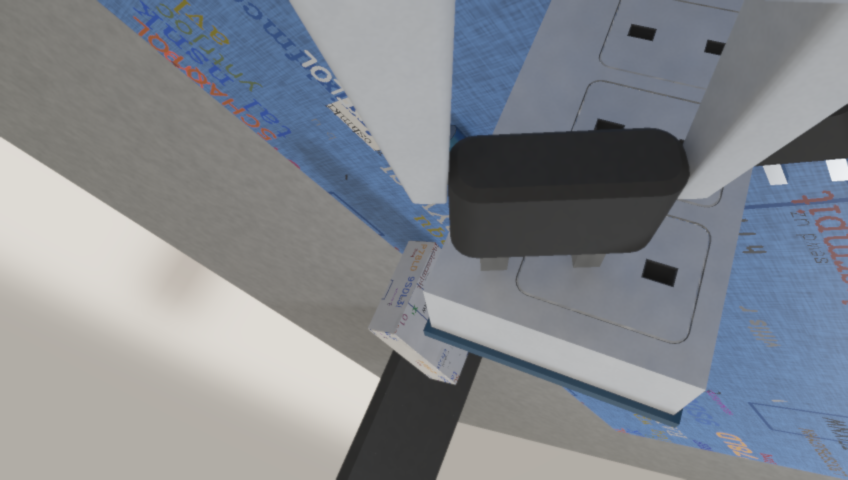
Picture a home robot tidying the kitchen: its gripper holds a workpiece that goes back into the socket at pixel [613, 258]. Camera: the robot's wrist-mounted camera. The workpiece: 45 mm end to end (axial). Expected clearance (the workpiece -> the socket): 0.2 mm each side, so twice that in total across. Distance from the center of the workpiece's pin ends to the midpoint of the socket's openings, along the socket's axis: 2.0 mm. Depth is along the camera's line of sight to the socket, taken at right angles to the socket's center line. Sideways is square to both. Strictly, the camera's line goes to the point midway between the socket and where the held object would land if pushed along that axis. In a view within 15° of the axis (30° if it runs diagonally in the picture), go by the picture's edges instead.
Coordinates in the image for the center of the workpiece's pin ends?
x=538, y=262
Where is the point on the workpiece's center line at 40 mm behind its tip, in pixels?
x=563, y=173
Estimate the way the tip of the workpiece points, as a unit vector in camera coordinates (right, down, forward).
[0.06, 0.44, 0.90]
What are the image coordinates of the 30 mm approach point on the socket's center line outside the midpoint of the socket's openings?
x=641, y=192
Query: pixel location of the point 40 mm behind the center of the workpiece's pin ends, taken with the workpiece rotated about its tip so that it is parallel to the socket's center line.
x=555, y=168
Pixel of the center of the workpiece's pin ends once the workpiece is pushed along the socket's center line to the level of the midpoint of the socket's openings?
x=538, y=265
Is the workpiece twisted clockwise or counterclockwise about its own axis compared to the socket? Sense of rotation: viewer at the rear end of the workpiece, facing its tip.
counterclockwise
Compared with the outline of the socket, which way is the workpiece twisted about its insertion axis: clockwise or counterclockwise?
It's twisted counterclockwise.
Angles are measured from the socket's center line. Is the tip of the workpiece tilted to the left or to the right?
The tip is tilted to the left.
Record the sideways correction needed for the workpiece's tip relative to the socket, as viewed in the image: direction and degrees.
Right, 2.6°
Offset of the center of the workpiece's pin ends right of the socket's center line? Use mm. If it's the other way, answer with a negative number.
-17
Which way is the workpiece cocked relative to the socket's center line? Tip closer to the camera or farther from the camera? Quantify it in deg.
farther, 1.0 deg
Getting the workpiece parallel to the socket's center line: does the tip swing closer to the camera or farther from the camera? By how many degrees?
closer, 1.0 deg
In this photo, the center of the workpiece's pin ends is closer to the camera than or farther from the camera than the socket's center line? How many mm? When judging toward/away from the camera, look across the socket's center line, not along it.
closer, 8 mm
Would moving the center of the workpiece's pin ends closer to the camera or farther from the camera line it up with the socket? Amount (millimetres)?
farther, 8 mm
